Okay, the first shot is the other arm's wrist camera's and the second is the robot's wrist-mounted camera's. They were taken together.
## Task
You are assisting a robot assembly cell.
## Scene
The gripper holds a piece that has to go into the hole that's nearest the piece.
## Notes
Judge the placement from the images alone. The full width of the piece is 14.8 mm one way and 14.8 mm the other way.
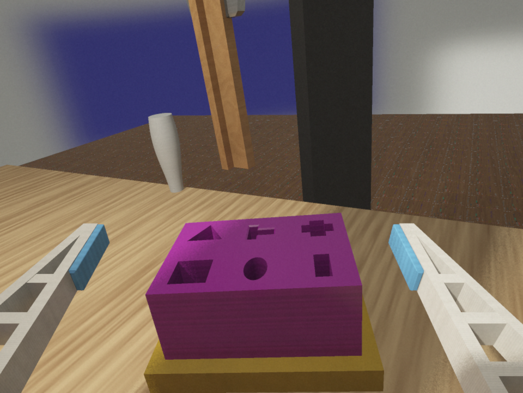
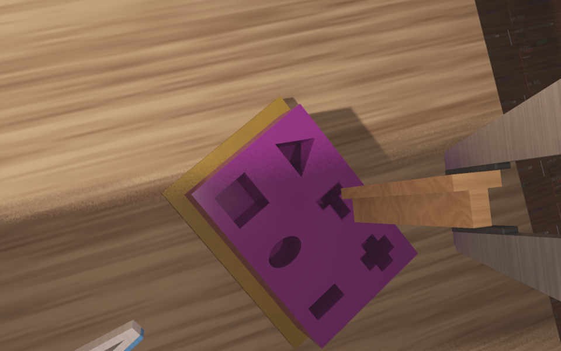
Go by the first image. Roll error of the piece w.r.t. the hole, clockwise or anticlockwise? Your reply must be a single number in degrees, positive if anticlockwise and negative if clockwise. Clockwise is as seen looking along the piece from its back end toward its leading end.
-35

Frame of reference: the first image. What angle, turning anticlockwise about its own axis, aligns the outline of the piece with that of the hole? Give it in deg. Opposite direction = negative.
+35

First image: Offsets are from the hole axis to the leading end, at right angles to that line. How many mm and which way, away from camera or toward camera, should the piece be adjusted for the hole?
5 mm away from the camera.

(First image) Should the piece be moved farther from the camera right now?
Yes

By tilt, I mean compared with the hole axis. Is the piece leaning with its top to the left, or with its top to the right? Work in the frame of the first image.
Top to the left

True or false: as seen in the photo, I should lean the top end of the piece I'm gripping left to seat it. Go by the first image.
False
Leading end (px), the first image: [241, 165]
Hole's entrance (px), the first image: [260, 231]
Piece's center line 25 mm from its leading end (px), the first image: [233, 119]
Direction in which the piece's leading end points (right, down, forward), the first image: [0.14, 0.91, 0.40]
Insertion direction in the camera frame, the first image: [0.11, 0.91, 0.40]
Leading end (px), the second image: [359, 204]
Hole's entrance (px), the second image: [337, 203]
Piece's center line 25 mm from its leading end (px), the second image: [384, 203]
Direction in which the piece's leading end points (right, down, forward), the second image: [-0.24, 0.07, 0.97]
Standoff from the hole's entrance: 44 mm
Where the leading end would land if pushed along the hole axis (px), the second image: [324, 203]
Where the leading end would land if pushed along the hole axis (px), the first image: [251, 236]

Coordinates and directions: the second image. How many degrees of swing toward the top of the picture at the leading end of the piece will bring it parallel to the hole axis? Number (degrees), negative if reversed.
+1

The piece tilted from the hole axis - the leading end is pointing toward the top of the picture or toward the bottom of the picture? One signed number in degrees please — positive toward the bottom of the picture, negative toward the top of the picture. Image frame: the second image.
+1
